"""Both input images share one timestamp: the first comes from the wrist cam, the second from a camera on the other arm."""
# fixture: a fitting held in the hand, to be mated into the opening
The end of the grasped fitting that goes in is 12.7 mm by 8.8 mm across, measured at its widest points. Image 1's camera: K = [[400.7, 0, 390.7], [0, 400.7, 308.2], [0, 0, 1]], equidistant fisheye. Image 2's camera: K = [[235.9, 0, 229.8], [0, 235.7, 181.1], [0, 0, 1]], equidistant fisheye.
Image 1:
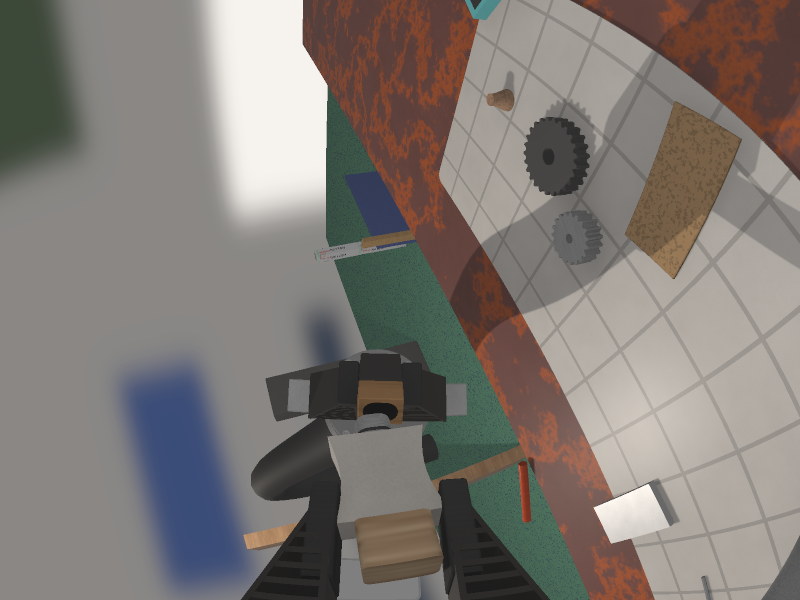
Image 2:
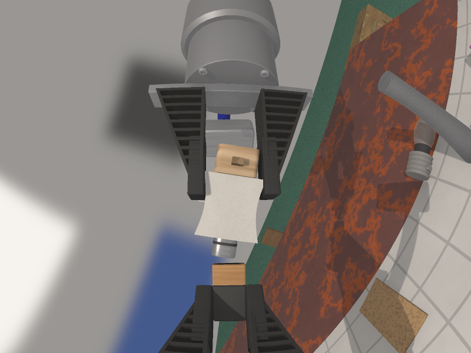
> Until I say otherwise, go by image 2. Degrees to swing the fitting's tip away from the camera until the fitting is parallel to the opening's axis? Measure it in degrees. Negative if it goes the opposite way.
-5.8

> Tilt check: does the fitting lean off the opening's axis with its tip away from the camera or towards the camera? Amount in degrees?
away, 5.8°

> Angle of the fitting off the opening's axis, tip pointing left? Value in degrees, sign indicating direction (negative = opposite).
8.9

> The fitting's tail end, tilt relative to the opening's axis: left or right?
right

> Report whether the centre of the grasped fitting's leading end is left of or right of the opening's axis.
left

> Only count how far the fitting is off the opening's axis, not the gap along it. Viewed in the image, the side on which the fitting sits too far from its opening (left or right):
Left

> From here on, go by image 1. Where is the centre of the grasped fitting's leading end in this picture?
(372, 421)

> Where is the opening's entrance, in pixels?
(380, 412)

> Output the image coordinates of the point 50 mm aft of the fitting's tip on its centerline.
(397, 548)

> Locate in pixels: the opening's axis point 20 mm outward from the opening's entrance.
(380, 451)

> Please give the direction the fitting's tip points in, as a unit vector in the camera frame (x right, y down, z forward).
[-0.17, -0.54, 0.82]

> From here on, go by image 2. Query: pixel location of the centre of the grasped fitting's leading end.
(223, 256)

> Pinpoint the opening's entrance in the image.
(228, 263)

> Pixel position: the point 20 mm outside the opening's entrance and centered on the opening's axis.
(228, 226)

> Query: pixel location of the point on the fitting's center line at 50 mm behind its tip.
(236, 163)

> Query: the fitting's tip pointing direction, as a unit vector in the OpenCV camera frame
[-0.14, 0.97, -0.17]

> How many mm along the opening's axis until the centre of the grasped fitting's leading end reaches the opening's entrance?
4.0 mm

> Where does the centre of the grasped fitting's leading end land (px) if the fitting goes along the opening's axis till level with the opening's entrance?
(223, 263)

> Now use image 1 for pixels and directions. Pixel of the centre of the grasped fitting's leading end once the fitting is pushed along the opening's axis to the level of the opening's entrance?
(372, 414)

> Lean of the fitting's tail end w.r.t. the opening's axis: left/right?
right

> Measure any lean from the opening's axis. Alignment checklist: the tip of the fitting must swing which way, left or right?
right
